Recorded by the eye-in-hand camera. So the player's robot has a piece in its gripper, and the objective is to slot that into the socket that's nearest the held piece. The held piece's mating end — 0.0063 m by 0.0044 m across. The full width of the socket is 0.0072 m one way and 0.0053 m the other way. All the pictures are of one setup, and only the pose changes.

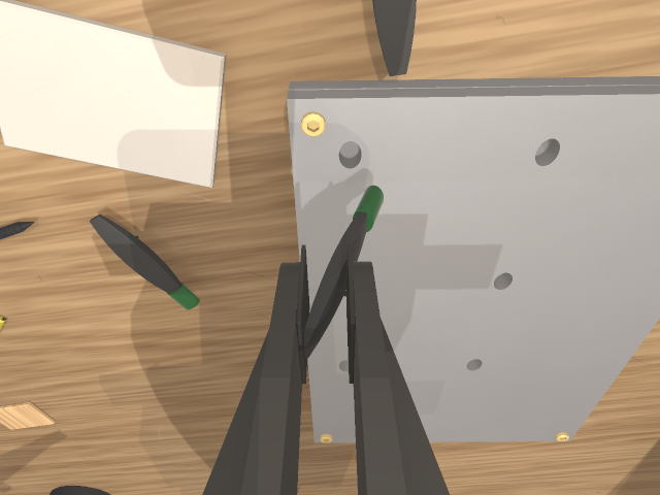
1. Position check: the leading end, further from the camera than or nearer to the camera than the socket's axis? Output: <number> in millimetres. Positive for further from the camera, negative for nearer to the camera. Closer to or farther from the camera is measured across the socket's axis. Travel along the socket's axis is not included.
3.9
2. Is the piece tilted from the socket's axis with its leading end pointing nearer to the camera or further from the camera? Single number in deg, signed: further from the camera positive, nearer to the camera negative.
-3
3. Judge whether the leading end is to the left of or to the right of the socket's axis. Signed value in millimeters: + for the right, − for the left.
4.4
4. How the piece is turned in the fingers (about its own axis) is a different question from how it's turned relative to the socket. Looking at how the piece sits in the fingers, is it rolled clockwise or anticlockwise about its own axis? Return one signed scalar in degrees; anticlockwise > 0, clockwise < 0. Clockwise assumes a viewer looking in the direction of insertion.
1

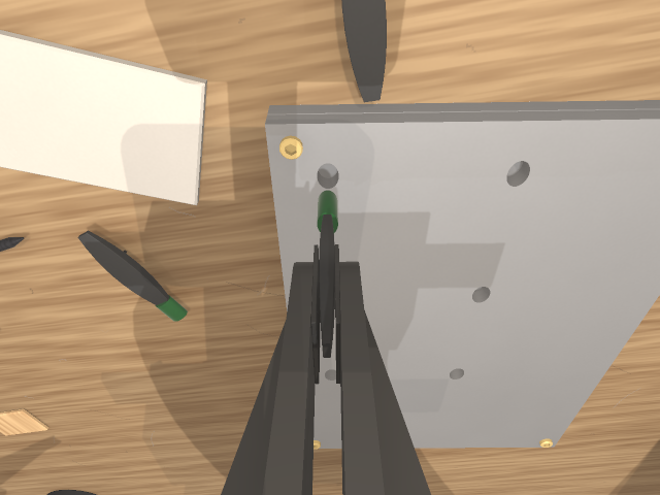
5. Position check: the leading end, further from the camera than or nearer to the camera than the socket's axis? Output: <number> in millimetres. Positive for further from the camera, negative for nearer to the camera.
0.0
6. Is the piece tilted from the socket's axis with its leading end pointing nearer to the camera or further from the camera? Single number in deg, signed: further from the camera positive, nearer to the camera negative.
0
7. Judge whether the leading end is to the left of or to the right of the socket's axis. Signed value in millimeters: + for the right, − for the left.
0.0
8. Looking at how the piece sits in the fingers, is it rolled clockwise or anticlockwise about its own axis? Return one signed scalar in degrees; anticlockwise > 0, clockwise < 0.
0

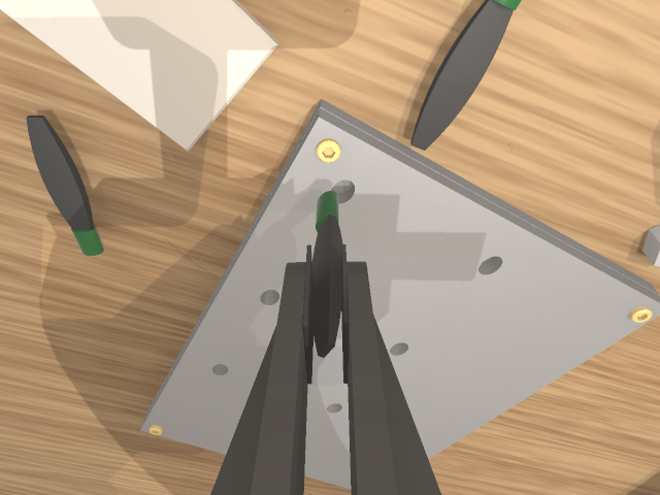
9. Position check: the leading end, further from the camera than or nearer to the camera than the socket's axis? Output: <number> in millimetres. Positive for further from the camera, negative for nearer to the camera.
-1.8
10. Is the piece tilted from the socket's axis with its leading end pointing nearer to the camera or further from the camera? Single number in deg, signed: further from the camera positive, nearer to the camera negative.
-1
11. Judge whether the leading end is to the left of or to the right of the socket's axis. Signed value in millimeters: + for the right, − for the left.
-3.4
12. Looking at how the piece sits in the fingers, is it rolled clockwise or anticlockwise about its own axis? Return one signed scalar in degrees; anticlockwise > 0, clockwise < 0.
-29

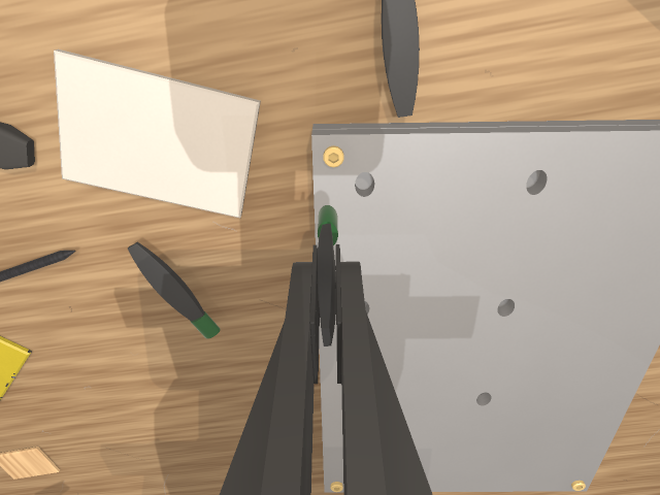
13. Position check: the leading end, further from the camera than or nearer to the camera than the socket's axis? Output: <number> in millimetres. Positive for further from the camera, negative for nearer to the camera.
-1.2
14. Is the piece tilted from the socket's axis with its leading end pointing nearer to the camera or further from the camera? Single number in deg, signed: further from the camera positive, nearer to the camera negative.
0
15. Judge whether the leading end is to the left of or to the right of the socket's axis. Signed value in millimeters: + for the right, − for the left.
-9.7
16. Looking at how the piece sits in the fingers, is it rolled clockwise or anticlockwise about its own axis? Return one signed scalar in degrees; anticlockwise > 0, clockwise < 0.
5

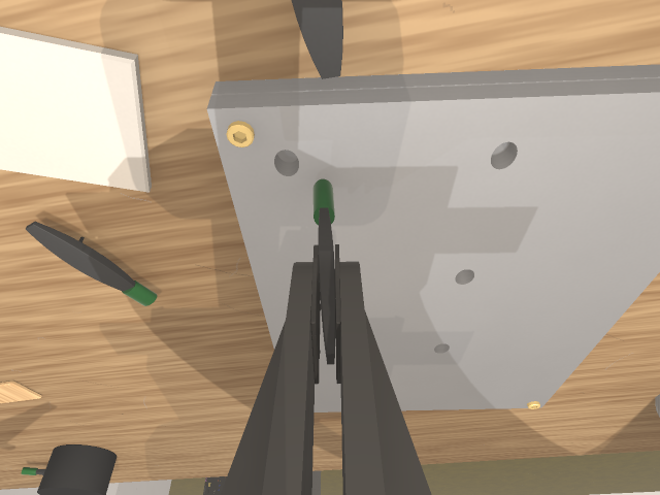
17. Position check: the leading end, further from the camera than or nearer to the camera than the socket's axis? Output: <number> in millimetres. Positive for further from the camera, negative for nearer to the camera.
4.5
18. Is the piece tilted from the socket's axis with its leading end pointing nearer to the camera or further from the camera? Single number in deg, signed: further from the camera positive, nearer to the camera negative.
0
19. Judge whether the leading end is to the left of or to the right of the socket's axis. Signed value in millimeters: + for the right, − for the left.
8.0
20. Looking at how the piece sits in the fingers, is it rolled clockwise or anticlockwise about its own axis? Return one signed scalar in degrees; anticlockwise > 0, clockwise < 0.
0

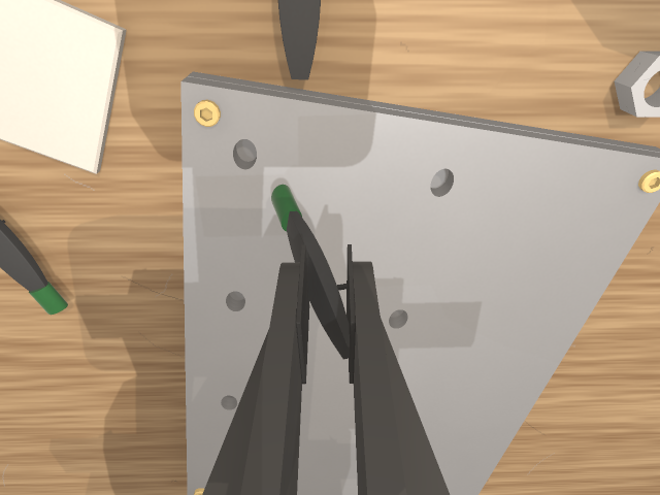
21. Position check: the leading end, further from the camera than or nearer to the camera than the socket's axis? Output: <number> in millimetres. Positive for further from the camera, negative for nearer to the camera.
3.7
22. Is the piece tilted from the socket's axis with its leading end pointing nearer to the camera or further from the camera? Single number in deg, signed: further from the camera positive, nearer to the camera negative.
-9
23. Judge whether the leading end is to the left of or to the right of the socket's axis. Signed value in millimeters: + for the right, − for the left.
9.7
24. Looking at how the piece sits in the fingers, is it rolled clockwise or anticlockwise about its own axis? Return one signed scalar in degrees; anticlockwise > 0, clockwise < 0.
-12

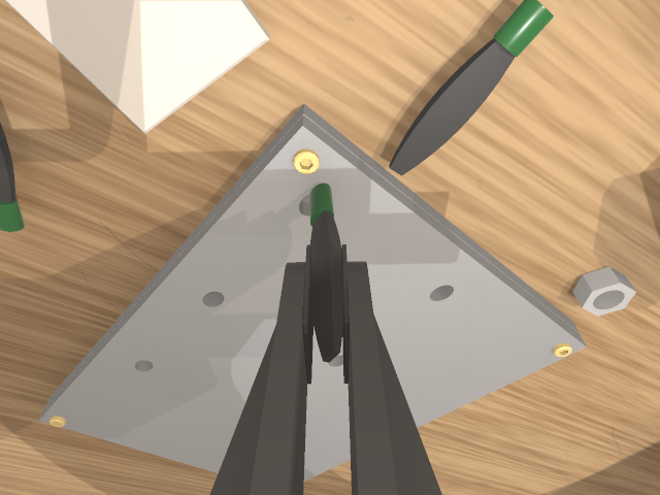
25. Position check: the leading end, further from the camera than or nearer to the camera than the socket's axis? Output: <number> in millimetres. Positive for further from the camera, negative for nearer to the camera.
-3.7
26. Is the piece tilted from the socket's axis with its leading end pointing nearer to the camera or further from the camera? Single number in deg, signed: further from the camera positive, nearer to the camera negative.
-5
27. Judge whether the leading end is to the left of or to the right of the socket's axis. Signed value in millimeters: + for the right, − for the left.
1.7
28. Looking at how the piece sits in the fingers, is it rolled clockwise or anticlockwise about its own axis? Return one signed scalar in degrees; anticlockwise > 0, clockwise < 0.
-31

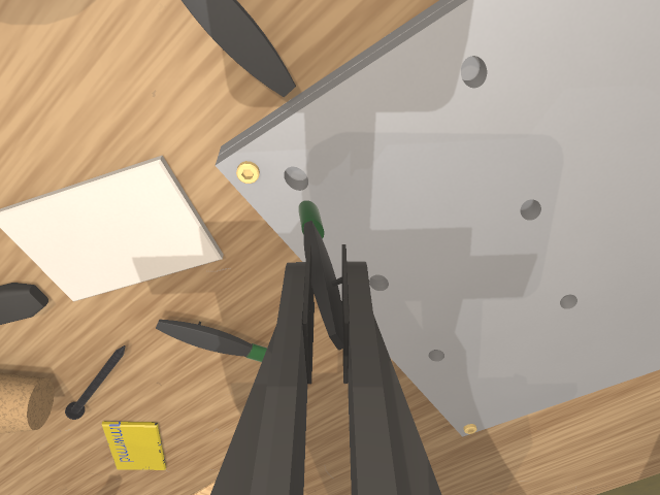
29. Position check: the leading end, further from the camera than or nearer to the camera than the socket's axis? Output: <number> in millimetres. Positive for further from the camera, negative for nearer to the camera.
2.1
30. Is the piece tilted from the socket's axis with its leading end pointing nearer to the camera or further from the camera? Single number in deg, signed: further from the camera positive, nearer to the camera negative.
4
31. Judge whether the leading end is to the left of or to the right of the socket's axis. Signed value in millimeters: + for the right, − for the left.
2.8
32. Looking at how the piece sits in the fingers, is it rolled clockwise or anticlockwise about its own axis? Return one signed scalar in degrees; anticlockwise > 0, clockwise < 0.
24
